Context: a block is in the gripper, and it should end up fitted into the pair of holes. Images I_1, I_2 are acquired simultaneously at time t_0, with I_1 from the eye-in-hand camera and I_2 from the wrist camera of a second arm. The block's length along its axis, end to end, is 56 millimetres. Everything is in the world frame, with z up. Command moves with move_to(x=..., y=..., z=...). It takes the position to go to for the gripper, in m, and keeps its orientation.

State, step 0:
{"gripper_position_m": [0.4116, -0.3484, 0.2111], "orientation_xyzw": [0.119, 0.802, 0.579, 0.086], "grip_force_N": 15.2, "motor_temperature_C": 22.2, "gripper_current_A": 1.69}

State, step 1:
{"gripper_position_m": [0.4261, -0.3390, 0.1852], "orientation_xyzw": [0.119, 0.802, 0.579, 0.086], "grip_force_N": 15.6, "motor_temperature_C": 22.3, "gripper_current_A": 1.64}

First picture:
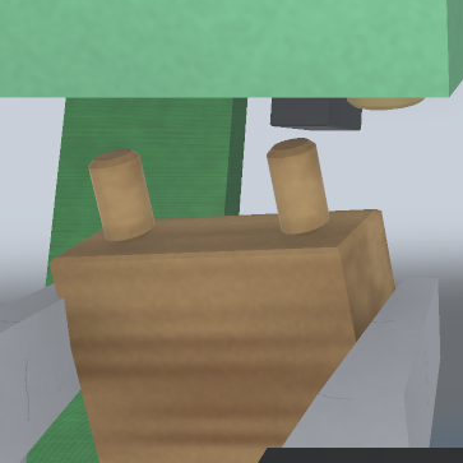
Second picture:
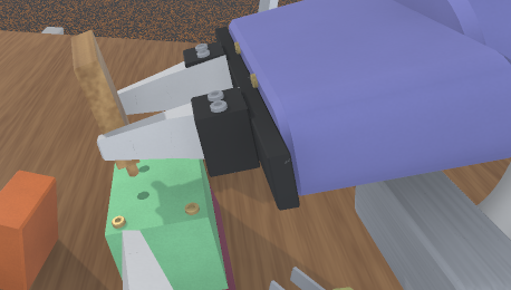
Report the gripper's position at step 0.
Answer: [0.4116, -0.3484, 0.2111]

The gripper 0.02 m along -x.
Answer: move_to(x=0.4061, y=-0.3390, z=0.1852)
